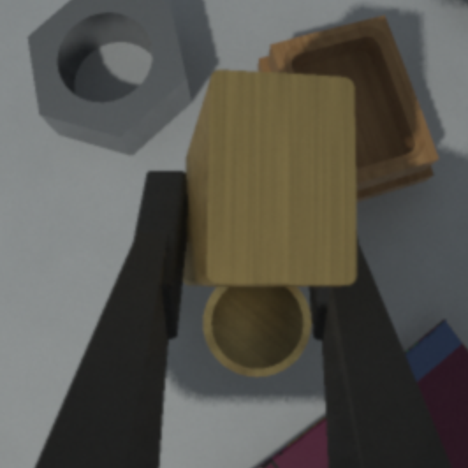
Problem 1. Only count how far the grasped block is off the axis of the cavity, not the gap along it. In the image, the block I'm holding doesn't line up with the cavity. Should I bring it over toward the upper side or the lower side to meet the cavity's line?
upper

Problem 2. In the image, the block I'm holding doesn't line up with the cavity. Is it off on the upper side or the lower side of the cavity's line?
lower

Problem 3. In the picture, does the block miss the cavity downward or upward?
It misses downward in the picture.

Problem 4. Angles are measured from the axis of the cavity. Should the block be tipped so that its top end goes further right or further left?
left

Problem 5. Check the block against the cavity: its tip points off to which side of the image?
Left

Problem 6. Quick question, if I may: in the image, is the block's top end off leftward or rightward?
It is off 7° rightward.

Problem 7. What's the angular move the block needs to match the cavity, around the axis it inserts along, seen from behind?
18 degrees counterclockwise

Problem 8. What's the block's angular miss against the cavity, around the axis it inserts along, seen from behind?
18 degrees clockwise

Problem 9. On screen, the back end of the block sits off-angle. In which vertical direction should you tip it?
Up

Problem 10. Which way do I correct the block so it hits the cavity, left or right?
right

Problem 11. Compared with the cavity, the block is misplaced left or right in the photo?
Left
